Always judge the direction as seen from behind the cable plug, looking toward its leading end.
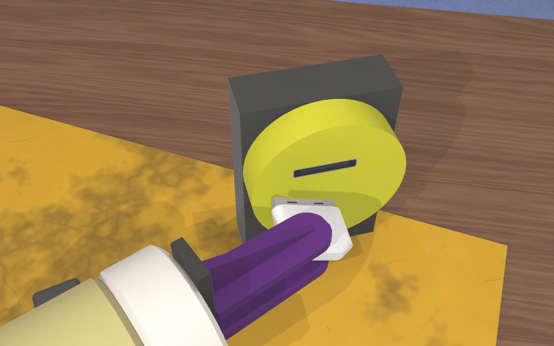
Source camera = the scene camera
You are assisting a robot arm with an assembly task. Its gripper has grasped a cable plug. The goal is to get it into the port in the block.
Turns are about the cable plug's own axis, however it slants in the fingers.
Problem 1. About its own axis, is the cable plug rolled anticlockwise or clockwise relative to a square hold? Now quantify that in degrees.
17 deg clockwise
